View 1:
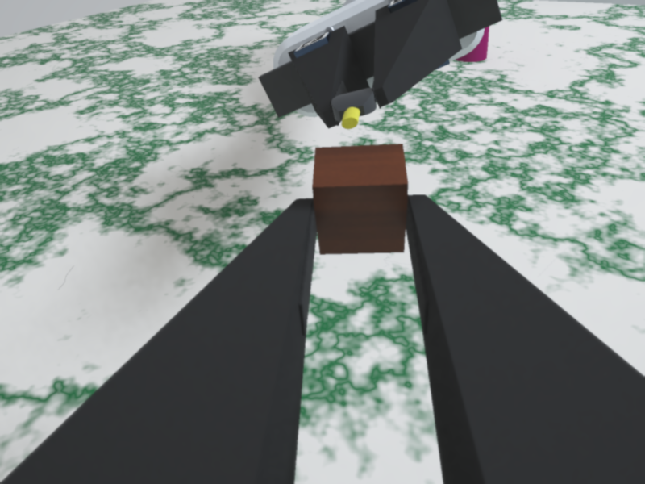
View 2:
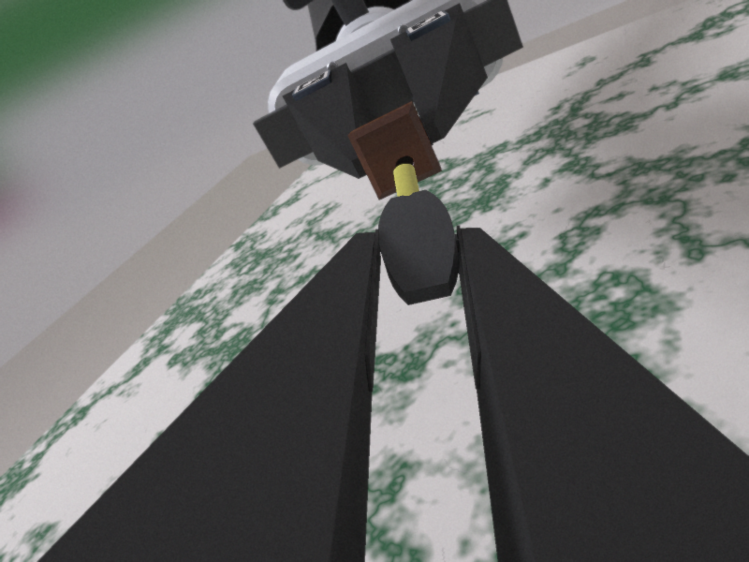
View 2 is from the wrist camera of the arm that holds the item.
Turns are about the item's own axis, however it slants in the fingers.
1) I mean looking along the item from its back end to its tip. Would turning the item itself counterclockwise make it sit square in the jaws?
no
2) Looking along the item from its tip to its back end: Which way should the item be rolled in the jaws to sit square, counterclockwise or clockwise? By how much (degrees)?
10 degrees counterclockwise
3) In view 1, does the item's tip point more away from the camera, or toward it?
toward
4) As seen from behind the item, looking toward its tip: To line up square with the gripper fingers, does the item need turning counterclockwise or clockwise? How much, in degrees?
10 degrees clockwise
